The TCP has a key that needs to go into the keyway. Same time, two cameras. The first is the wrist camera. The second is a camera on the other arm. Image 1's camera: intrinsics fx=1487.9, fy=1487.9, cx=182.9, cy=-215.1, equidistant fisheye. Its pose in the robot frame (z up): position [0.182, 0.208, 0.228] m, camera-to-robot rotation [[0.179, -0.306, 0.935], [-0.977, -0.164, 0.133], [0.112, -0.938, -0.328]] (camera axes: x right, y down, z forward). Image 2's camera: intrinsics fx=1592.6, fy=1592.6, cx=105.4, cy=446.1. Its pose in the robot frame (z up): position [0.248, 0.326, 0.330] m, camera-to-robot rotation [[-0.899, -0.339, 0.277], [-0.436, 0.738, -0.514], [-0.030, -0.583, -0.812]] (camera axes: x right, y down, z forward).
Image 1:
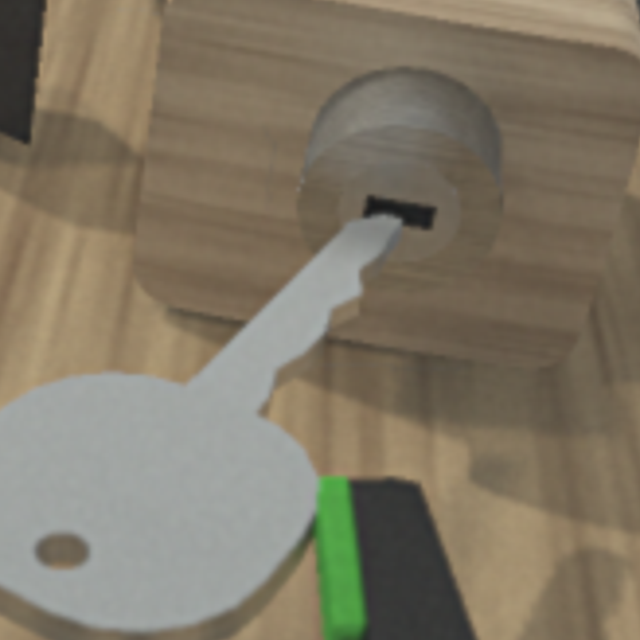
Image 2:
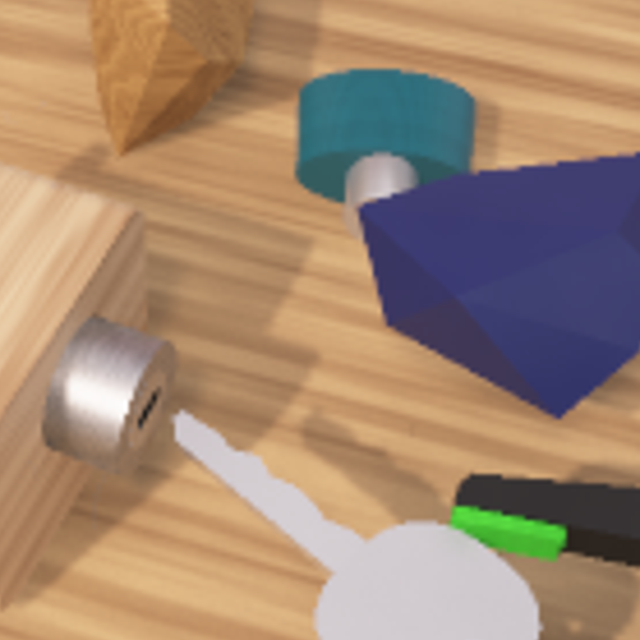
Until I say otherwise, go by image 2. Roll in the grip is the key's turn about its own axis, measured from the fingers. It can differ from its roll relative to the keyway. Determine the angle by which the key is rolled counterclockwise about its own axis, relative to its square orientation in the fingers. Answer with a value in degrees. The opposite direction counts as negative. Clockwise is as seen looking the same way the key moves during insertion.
-1

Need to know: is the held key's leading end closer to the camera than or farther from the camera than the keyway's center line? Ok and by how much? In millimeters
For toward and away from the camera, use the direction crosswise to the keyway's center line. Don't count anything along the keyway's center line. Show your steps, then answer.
Image 2: leading end at [178, 418], keyway at [147, 409]
Image 1: leading end at [392, 227], keyway at [399, 212]
Let g be the gap along the axis, d the offset away from image 2's camera, and s the offset downward in image 2
s ≈ -0.4 mm
In image 2 it looks 4.7 mm out along the axis: 0.97 g + 0.26 d = 4.7
In image 1 it looks 1.5 mm out along the axis: 0.56 g + 0.73 d + 0.39 s = 1.5
Solving: g = 5.3 mm, d = -1.8 mm
So: Closer, 1.8 mm

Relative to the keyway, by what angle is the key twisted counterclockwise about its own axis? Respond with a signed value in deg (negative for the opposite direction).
6

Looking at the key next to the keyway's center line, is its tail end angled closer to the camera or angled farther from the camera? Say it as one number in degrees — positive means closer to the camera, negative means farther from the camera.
13

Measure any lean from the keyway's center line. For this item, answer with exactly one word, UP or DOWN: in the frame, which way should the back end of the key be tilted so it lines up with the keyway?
UP

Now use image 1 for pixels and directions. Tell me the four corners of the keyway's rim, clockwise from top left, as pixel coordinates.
[366, 194], [437, 206], [431, 230], [361, 218]

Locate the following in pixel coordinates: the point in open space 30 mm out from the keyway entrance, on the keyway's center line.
[379, 405]

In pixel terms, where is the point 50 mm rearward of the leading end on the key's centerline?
[103, 527]

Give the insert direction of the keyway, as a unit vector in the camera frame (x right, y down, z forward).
[0.18, -0.31, 0.94]

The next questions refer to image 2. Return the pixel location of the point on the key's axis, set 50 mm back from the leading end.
[442, 637]

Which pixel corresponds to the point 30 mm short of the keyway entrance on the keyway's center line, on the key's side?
[338, 479]

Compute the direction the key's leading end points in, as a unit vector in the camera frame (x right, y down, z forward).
[-0.67, -0.58, 0.45]

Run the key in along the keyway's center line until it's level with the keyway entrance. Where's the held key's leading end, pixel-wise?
[145, 406]

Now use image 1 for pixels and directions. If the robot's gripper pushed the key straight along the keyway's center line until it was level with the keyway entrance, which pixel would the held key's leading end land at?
[395, 197]

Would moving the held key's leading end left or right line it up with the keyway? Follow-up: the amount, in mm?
Right, 0.6 mm

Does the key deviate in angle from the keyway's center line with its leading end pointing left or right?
Right

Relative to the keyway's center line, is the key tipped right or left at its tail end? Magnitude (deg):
Left, 22°

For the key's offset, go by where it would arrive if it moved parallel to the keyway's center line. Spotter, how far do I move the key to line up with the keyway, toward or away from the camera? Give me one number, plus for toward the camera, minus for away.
-1.8 mm

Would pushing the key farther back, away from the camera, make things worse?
No
